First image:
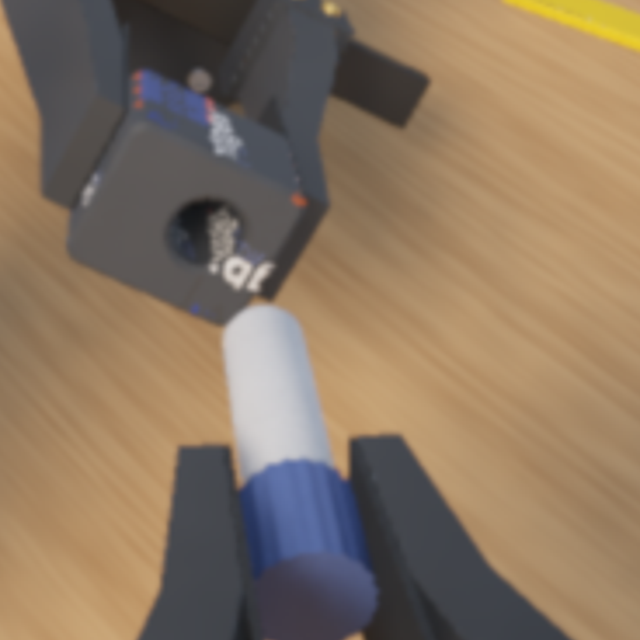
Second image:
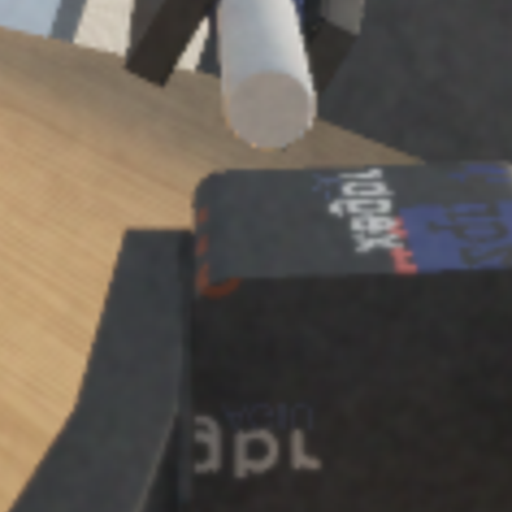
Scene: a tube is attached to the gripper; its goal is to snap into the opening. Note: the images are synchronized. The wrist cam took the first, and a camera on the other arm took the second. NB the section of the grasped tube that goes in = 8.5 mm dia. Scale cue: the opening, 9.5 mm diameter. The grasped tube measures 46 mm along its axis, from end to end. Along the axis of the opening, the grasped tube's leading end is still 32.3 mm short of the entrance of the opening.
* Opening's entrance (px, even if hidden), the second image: (321,286)
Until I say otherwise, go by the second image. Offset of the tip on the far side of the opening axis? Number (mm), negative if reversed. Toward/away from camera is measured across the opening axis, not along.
-4
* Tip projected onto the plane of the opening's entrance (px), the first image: (241,218)
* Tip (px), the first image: (262,337)
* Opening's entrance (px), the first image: (208,235)
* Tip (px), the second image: (269,109)
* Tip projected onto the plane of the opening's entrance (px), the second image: (287,239)
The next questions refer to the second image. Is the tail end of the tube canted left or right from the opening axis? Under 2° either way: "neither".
neither
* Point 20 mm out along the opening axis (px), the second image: (306,195)
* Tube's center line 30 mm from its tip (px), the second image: (257,23)
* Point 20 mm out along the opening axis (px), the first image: (216,306)
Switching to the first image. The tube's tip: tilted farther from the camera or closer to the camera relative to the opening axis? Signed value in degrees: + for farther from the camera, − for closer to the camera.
0
